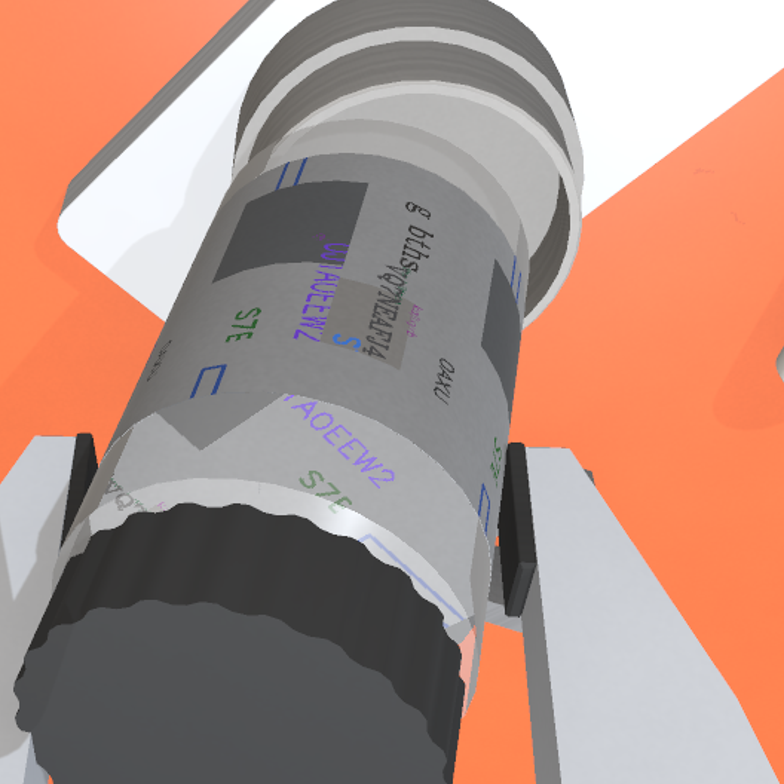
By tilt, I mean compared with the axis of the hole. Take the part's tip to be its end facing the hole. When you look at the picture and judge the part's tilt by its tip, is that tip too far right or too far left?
The tip is too far right.
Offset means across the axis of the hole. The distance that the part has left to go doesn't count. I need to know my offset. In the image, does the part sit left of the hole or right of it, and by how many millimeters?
Left of it, 5.6 mm
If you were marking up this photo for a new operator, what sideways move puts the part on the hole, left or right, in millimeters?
Right, 5.6 mm
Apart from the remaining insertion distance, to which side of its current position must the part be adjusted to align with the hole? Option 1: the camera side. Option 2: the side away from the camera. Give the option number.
2
